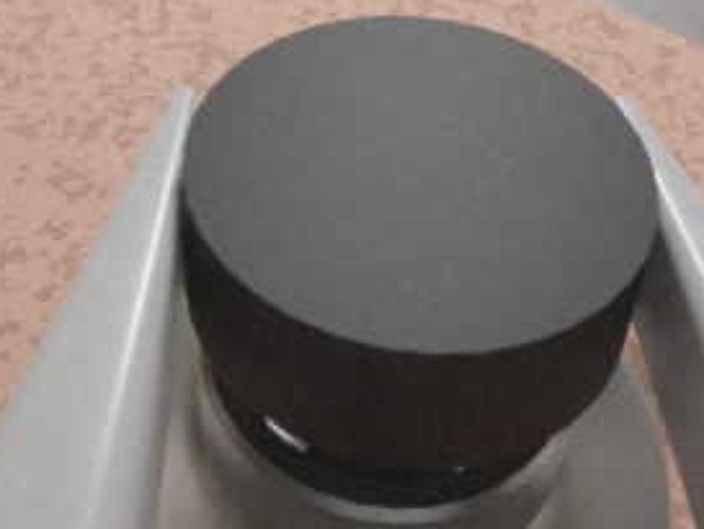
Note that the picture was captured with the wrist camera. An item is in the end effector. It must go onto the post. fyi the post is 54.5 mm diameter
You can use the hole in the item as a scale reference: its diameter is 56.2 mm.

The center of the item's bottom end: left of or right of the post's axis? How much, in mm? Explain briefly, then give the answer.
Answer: Bottom at [407, 266], post at [391, 333]
Gap along the axis ≈ 16.2 mm
Pushed straight on, it lands at [397, 346]
Its miss has a component of 7.8 px right
Scale that way ≈ 7.02 px/mm
Offset = 7.8 / 7.02 = 1.1 mm
=> right, 1.1 mm
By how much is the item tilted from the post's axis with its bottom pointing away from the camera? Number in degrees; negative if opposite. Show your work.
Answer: If it were straight, the item would be seen about 43° from end-on
It's seen about 43° from end-on
Its rear end leans 43 - 43 = 0°
=> 0
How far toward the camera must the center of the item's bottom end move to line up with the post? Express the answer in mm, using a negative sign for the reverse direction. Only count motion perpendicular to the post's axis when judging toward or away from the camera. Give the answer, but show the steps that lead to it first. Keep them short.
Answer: Bottom at [407, 266], post at [391, 333]
Gap along the axis ≈ 16.2 mm
Pushed straight on, it lands at [397, 346]
Its miss has a component of 11.9 px toward the camera
Scale that way ≈ 5.8 px/mm
Offset = 11.9 / 5.8 = 2.1 mm
=> -2.1
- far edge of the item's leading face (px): [424, 122]
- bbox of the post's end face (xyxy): [208, 201, 572, 509]
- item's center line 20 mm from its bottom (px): [420, 154]
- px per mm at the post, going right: 7.0
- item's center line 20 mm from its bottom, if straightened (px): [421, 154]
